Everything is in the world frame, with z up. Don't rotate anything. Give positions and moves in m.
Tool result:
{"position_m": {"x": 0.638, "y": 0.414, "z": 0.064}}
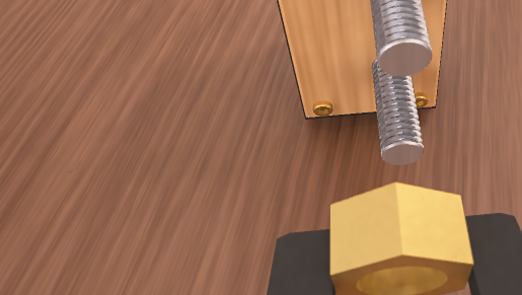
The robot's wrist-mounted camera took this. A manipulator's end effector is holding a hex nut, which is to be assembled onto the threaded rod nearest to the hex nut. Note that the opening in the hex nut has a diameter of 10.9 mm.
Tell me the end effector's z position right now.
0.064 m
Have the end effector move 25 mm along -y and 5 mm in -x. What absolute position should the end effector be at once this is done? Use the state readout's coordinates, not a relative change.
{"x": 0.633, "y": 0.389, "z": 0.064}
